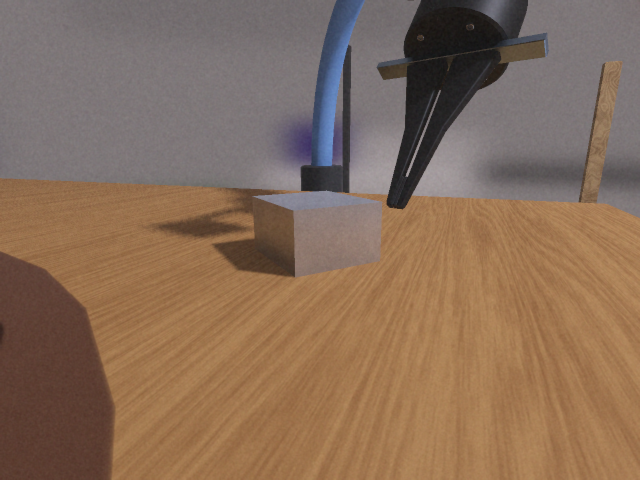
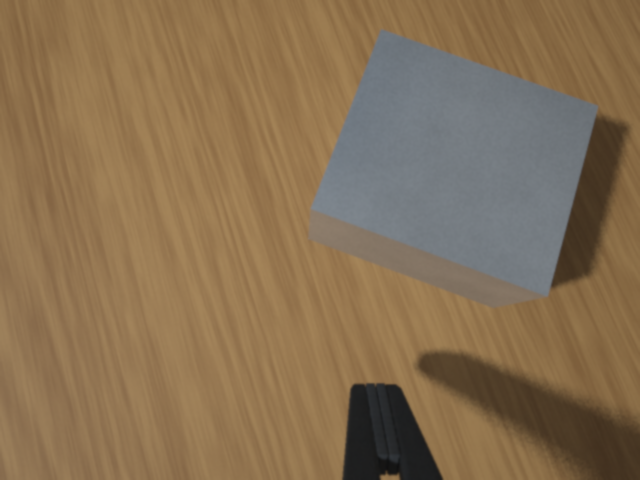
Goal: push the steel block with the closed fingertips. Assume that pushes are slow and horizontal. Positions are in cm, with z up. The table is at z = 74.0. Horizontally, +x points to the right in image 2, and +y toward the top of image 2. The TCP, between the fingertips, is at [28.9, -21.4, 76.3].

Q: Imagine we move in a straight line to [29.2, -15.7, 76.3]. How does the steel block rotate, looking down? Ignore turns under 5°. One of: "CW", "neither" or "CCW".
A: CW

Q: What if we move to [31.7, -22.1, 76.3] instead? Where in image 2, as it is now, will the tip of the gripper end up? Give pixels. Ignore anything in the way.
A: [494, 425]

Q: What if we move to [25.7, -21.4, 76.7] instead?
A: [233, 393]
